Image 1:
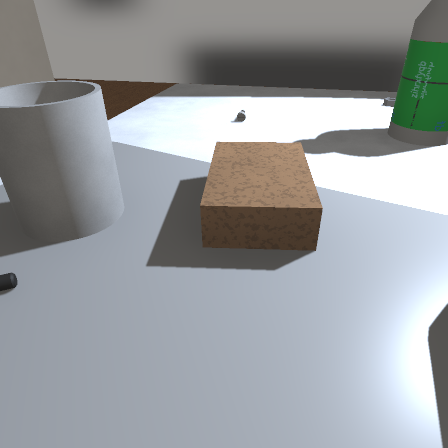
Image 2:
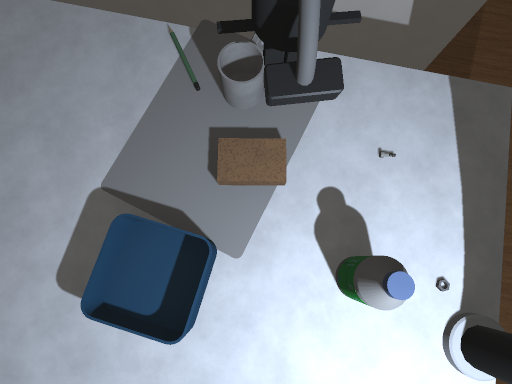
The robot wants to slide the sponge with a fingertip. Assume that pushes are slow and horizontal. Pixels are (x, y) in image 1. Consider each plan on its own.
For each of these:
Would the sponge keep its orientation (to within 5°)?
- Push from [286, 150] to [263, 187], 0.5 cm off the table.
Yes
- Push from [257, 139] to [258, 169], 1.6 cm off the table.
Yes
